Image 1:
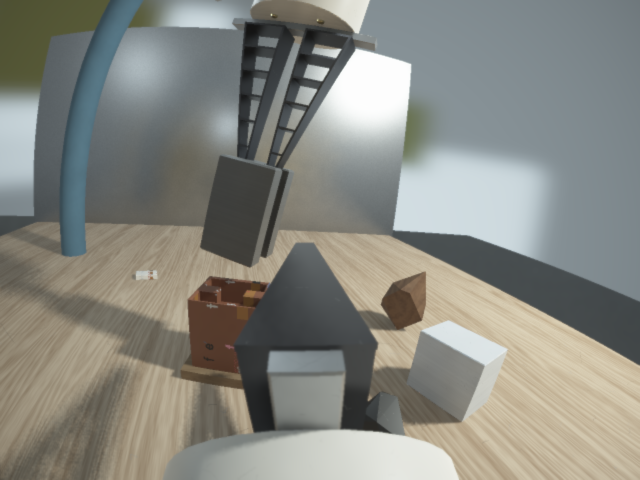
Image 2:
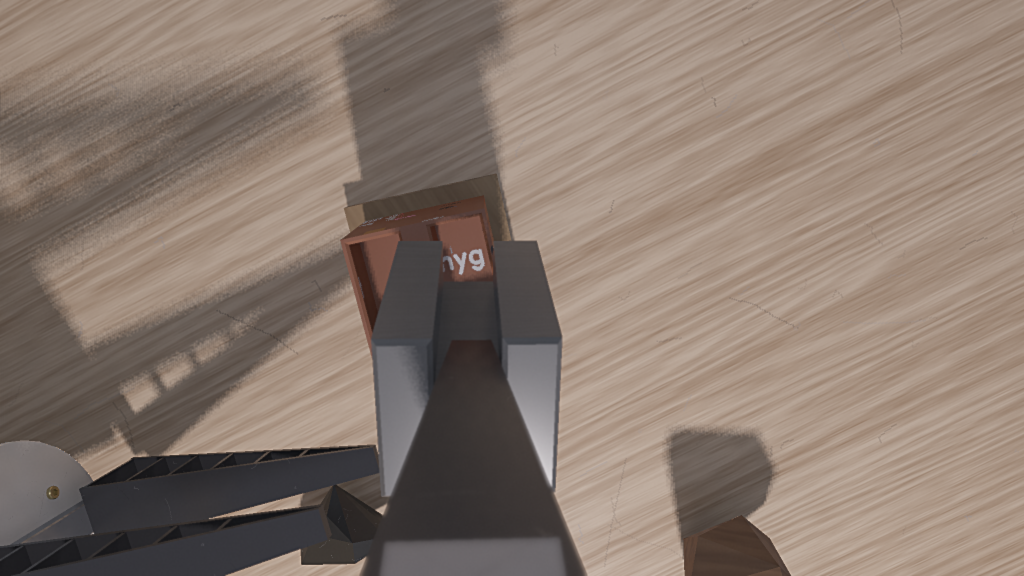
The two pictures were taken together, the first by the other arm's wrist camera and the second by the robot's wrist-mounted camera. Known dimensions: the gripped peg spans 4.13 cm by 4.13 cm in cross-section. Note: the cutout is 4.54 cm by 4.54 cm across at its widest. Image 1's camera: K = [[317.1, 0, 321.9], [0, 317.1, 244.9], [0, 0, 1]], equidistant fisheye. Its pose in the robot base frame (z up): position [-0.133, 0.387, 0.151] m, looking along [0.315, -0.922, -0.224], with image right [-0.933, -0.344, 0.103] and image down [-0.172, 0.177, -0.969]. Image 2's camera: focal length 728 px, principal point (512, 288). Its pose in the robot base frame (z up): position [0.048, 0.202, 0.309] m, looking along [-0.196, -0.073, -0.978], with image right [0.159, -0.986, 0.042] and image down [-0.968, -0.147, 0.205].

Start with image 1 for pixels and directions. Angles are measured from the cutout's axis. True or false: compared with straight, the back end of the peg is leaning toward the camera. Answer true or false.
true
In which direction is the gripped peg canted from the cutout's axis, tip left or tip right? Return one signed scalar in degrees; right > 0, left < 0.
-10
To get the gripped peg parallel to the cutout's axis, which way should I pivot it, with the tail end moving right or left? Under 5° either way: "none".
left
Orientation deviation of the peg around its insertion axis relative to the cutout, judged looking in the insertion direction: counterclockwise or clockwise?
clockwise
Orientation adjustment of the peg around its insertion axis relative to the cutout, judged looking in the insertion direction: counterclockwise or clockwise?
counterclockwise
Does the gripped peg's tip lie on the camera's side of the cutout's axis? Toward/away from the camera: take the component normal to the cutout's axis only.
no
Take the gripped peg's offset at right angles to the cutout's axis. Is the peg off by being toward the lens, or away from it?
Away from the lens, 13.7 mm.
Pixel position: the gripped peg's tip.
(237, 252)
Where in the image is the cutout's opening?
(231, 290)
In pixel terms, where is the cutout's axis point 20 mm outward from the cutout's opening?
(232, 264)
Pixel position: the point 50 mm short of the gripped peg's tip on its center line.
(253, 186)
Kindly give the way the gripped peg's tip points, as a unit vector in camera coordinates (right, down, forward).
[-0.28, 0.93, 0.24]
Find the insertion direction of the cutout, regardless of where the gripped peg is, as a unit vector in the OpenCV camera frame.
[-0.10, 0.97, 0.22]
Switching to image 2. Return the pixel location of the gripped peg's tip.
(468, 302)
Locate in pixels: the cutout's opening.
(429, 294)
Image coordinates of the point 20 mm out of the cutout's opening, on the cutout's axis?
(425, 308)
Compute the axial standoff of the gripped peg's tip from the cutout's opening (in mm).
25.1 mm
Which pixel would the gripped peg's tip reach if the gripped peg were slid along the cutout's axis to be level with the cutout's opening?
(469, 286)
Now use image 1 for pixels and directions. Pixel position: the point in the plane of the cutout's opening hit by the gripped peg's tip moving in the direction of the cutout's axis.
(236, 284)
